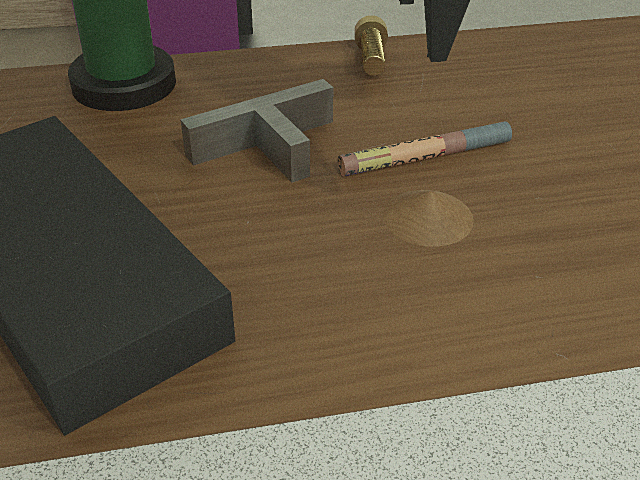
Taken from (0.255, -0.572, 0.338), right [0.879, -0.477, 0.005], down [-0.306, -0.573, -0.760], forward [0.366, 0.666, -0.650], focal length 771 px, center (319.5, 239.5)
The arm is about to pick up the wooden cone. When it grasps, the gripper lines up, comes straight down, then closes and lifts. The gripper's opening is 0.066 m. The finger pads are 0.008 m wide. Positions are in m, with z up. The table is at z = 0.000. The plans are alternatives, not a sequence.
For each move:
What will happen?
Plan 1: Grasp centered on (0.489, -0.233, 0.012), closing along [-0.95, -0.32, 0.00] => A finger hits the wooden cone on the way in.
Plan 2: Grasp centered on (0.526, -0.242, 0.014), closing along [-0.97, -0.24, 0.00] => It slips out of the fingers as they lift.
